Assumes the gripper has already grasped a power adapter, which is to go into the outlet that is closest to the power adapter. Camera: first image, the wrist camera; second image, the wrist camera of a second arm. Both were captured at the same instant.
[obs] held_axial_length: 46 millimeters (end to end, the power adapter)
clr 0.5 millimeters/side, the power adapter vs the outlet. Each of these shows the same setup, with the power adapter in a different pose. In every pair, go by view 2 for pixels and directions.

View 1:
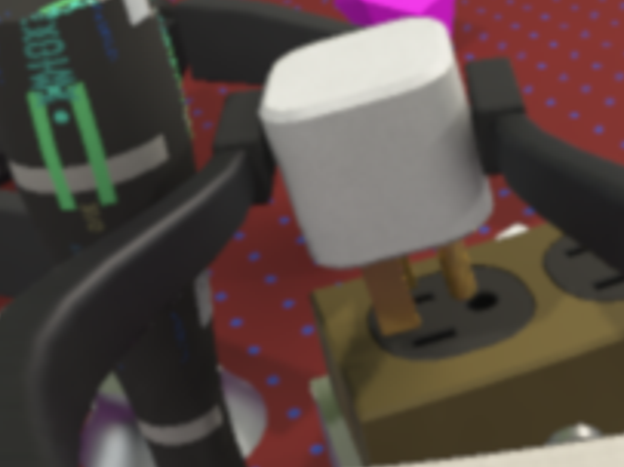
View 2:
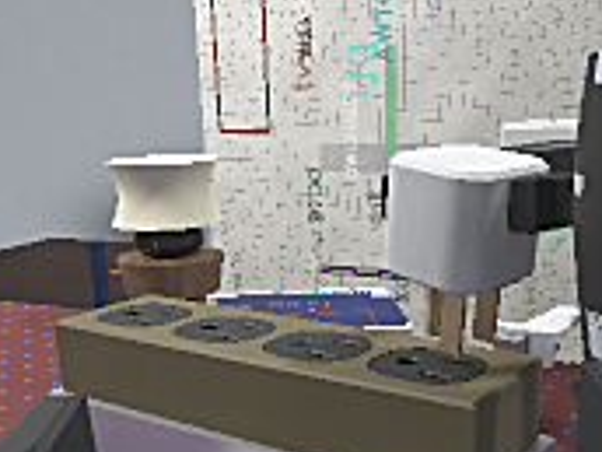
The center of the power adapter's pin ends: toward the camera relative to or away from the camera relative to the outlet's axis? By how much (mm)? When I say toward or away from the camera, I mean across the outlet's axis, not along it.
Away, 2.0 mm
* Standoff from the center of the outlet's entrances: 5.8 mm

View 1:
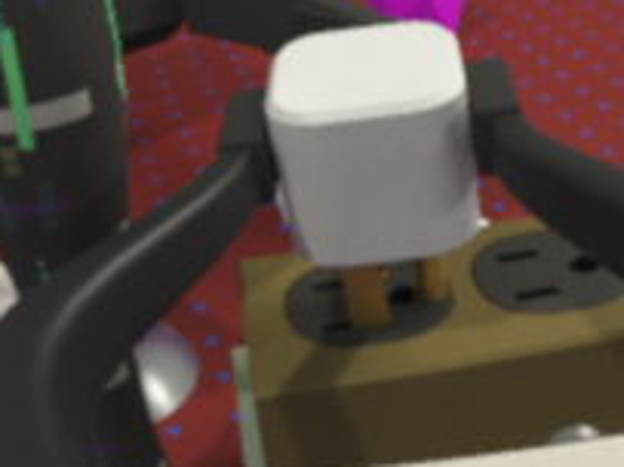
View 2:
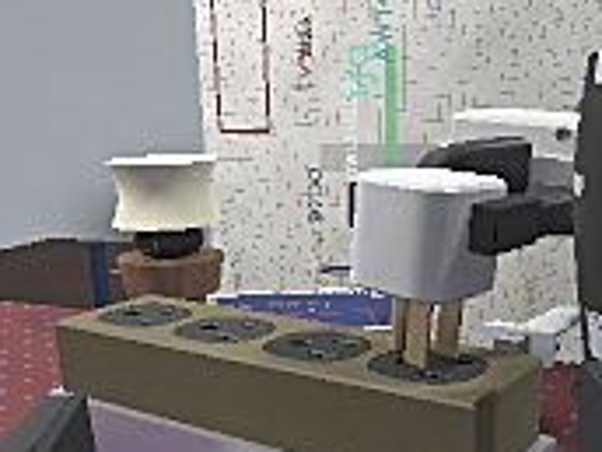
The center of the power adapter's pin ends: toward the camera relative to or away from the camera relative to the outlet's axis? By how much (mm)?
Away, 5.0 mm
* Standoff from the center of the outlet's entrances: 1.0 mm

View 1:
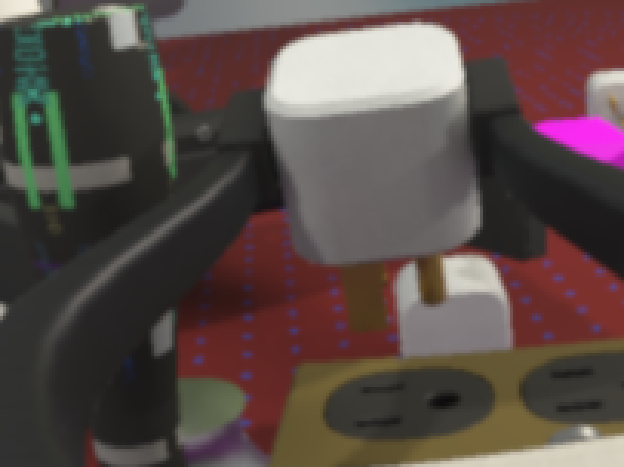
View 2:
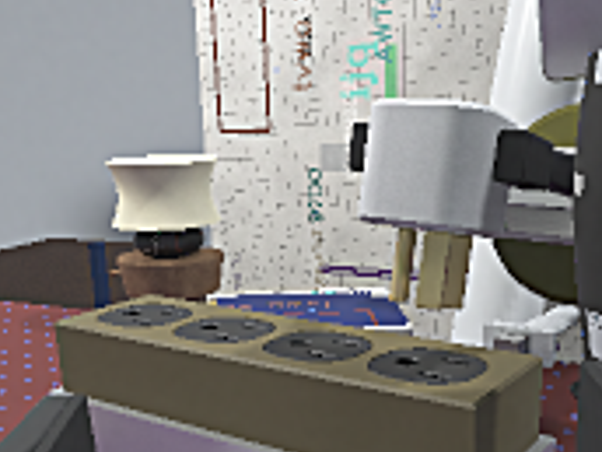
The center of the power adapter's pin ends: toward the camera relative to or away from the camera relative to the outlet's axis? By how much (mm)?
Toward, 4.4 mm
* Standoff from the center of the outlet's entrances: 16.6 mm

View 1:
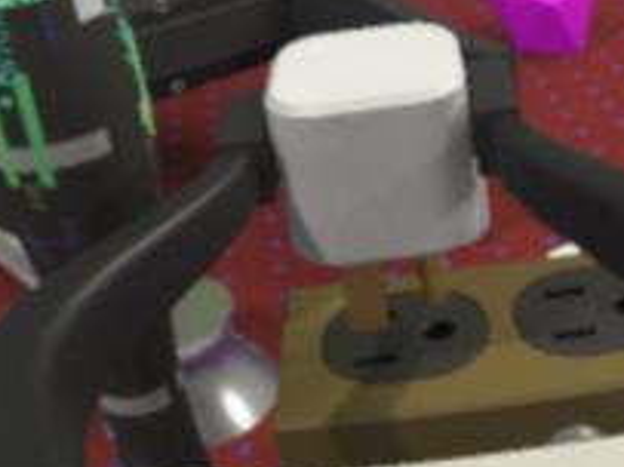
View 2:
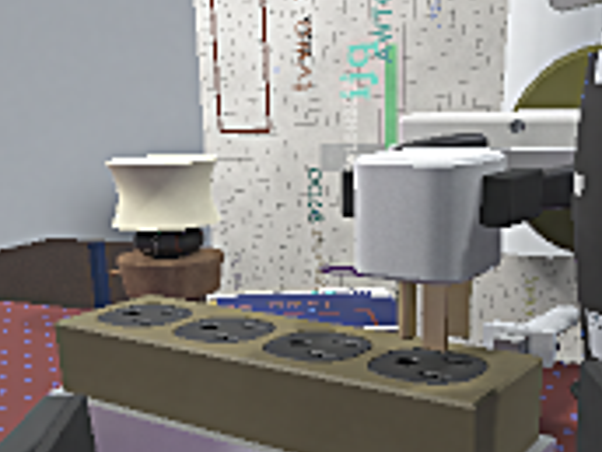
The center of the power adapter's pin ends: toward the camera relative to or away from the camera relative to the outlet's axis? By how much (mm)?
0.0 mm
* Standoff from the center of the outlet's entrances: 6.3 mm
